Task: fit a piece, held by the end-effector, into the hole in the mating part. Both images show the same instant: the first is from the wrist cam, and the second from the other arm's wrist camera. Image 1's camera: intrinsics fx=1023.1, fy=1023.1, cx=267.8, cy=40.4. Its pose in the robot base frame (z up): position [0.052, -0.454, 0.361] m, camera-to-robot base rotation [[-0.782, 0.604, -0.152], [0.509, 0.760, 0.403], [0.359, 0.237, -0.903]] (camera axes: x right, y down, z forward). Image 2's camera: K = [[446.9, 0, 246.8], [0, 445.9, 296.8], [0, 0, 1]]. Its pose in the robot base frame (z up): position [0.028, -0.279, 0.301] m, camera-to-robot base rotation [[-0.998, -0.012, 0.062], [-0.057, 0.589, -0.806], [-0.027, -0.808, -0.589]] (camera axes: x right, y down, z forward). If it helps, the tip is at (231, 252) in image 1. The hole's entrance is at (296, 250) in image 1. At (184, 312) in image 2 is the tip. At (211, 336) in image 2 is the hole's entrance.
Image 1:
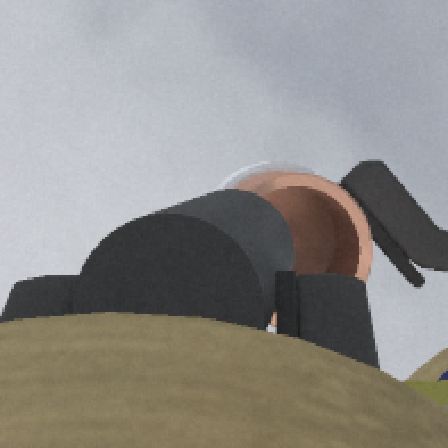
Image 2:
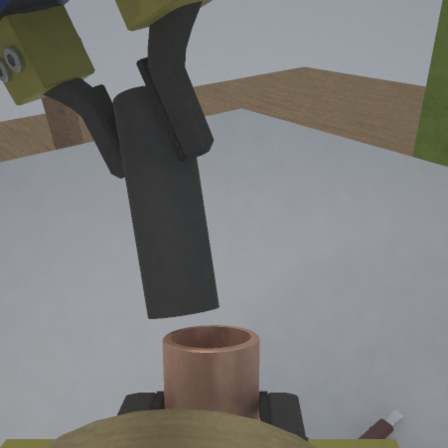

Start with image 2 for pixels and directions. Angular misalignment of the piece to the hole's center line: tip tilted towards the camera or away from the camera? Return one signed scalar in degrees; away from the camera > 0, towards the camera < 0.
-7
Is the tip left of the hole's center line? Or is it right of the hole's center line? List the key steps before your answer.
Tip at (184, 312), hole at (211, 336)
Gap along the axis ≈ 4.6 mm
Pushed straight in, it lands at (184, 329)
Its miss has a component of 26.6 px left
Scale that way ≈ 3.9 px/mm
Offset = 26.6 / 3.9 = 6.8 mm
Final answer: left
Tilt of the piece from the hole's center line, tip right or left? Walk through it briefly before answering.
Tip at (184, 312)
50 mm back along its center line: (153, 120)
If it were straight, that would be at (178, 112)
The difference has a component of 26.5 px left
At about 4.06 px/mm, that's 26.5 / 4.06 = 6.5 mm
Its rear end leans asin(6.5 / 50) = 7° that way, so its tip points right
Final answer: right
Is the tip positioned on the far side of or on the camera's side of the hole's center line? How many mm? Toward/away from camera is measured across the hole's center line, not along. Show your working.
Tip at (184, 312), hole at (211, 336)
Gap along the axis ≈ 4.6 mm
Pushed straight in, it lands at (184, 329)
Its miss has a component of 8.0 px away from the camera
Scale that way ≈ 1.0 px/mm
Offset = 8.0 / 1.0 = 8.0 mm
Final answer: 8.0 mm to the far side
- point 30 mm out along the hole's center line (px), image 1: (328, 271)
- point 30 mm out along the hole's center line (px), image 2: (209, 214)
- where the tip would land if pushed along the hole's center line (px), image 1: (229, 249)
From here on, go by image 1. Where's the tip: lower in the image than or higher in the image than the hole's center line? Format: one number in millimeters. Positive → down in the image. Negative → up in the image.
-0.2
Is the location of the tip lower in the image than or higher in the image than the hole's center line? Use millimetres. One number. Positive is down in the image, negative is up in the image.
-0.2
